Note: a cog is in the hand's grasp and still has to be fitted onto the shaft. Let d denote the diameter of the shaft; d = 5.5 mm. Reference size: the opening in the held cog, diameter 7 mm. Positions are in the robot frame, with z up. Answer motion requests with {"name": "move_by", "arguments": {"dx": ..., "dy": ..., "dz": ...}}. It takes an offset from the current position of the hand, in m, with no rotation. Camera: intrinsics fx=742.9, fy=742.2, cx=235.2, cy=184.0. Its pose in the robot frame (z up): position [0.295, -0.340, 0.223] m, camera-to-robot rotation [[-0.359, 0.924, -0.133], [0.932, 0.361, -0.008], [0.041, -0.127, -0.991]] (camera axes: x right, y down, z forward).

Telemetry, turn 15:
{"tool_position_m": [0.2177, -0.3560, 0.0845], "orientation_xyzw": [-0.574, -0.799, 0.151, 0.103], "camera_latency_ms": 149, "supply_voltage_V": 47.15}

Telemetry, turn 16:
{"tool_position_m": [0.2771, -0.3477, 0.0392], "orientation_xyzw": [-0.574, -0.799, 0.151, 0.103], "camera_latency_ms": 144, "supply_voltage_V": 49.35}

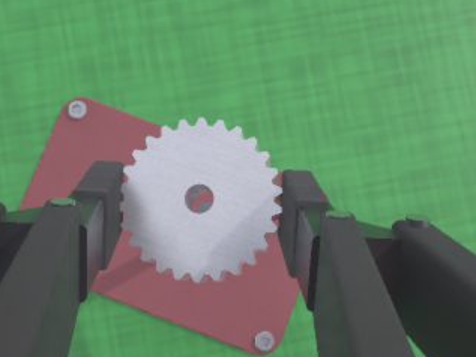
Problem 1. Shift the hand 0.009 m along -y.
{"name": "move_by", "arguments": {"dx": 0.0000, "dy": -0.0090, "dz": 0.0000}}
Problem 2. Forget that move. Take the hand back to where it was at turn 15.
{"name": "move_by", "arguments": {"dx": -0.0594, "dy": -0.0083, "dz": 0.0453}}
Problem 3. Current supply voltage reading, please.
49.35 V
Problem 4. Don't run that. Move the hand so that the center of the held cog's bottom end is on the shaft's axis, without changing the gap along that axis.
{"name": "move_by", "arguments": {"dx": 0.0006, "dy": 0.0005, "dz": 0.0000}}
